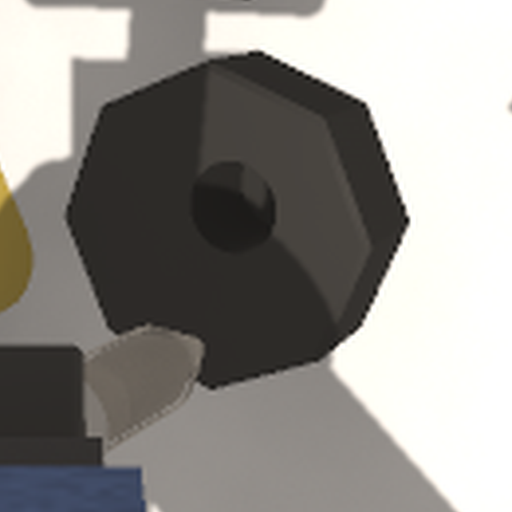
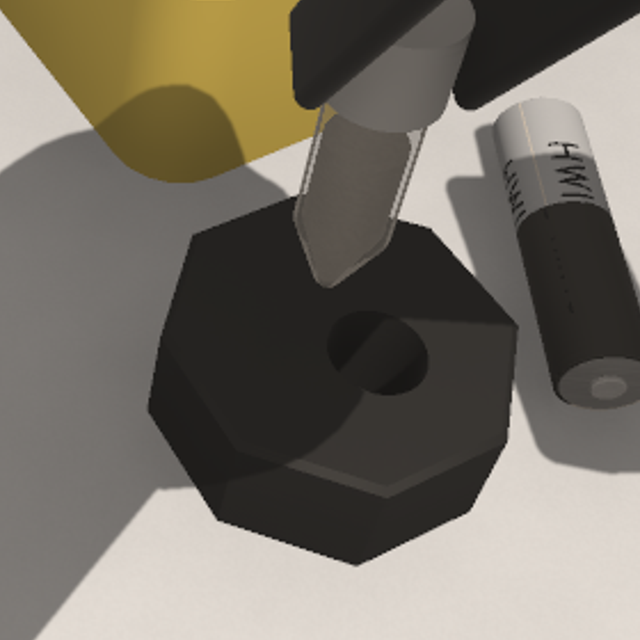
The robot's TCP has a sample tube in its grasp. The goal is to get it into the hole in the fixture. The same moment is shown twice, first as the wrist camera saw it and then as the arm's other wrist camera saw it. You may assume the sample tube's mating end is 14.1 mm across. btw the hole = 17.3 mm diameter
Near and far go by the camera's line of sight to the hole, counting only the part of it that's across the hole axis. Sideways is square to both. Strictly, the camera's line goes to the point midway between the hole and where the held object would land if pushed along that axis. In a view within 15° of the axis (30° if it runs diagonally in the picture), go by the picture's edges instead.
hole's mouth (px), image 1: (232, 207)
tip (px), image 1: (194, 347)
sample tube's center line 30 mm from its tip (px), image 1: (94, 403)
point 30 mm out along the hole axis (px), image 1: (156, 242)
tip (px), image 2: (326, 278)
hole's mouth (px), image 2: (377, 351)
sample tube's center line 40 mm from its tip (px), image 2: (382, 85)
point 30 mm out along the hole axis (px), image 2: (418, 243)
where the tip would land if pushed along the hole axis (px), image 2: (290, 391)
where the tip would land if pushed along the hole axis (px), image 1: (269, 299)
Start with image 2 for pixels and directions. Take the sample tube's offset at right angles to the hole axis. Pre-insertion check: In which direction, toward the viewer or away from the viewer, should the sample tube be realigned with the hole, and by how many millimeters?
Away from the viewer, 14.4 mm
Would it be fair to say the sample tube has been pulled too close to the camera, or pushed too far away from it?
pulled
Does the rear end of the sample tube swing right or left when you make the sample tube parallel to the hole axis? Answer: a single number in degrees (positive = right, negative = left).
1
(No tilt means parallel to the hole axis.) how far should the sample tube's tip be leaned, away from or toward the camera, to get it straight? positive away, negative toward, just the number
+2°
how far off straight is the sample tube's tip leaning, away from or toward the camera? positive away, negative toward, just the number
-2°
